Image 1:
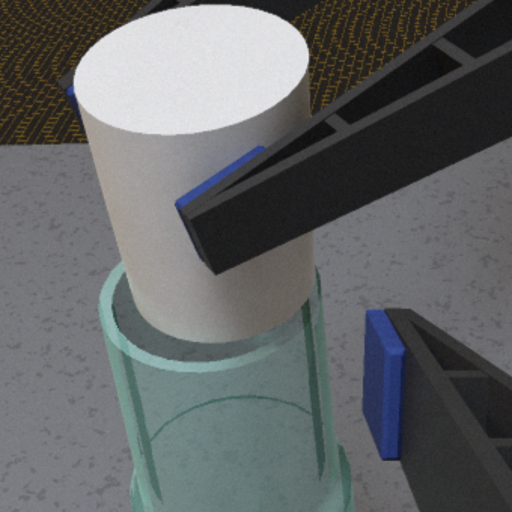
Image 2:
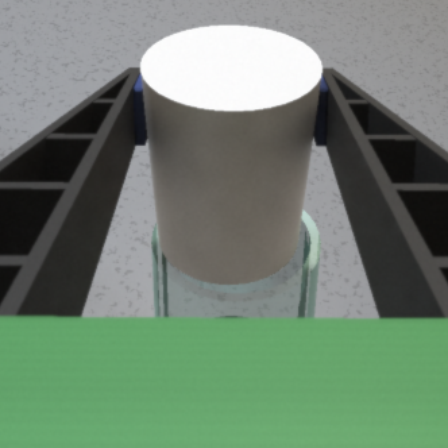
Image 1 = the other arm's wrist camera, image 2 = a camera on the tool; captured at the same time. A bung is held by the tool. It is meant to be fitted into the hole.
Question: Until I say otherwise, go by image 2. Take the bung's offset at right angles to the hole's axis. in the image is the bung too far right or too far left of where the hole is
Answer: too far left
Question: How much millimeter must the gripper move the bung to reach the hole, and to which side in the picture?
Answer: 1.6 mm to the right
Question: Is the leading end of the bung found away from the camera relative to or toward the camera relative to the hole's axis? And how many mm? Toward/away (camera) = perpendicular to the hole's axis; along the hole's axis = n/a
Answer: 2.1 mm toward
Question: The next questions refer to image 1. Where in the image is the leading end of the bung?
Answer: x=223, y=279
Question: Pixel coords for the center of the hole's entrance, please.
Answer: x=208, y=292
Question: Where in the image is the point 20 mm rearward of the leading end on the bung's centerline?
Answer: x=207, y=177
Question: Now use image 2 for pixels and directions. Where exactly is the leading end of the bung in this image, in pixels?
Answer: x=228, y=233
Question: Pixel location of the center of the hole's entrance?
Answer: x=236, y=237
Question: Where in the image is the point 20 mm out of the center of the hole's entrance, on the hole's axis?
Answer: x=237, y=158
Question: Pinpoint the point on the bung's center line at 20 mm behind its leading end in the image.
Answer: x=229, y=152
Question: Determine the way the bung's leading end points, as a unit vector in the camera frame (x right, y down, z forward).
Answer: [-0.01, 0.90, 0.43]
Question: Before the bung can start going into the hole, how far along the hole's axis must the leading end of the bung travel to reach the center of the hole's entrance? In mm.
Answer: 2.9 mm
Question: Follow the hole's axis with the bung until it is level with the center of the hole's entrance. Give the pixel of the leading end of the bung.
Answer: x=228, y=244
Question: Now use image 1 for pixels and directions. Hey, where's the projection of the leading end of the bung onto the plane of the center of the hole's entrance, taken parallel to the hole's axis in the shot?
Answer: x=225, y=293
